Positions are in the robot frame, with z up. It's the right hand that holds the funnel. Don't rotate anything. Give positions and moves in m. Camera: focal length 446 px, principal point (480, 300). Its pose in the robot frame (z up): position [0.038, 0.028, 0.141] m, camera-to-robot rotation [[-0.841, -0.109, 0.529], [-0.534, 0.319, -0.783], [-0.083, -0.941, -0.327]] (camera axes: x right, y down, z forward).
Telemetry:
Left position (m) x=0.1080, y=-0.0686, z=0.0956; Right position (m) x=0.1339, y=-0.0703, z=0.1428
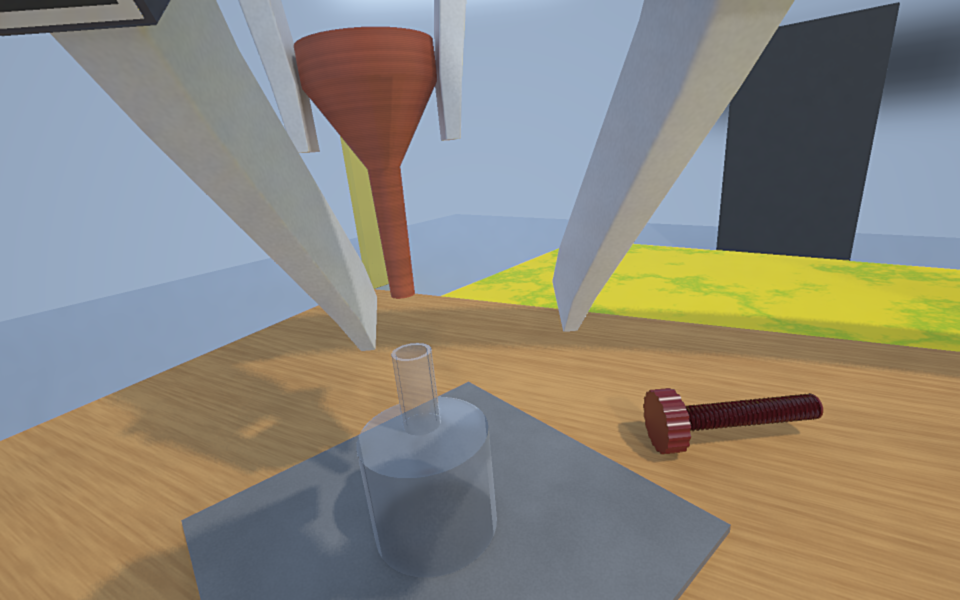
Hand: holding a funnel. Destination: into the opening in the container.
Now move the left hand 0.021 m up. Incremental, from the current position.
x=0.0000, y=0.0000, z=0.0210
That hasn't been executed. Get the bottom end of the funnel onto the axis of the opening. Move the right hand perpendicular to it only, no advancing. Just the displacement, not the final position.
x=0.0000, y=0.0000, z=0.0000
